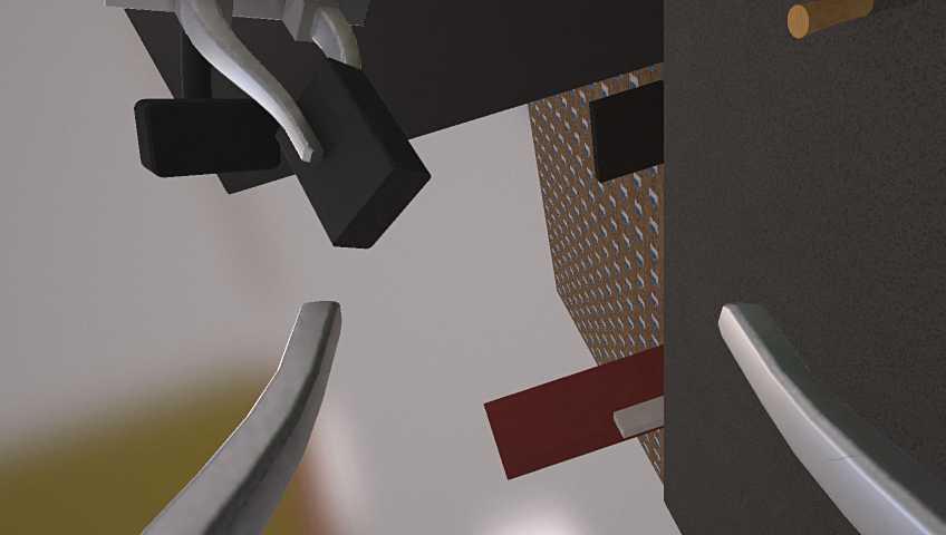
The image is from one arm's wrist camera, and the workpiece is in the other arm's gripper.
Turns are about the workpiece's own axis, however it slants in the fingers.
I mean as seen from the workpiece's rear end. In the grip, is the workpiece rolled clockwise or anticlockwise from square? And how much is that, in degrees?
19° anticlockwise
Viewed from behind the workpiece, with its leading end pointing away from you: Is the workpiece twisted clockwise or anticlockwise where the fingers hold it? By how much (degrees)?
19° anticlockwise
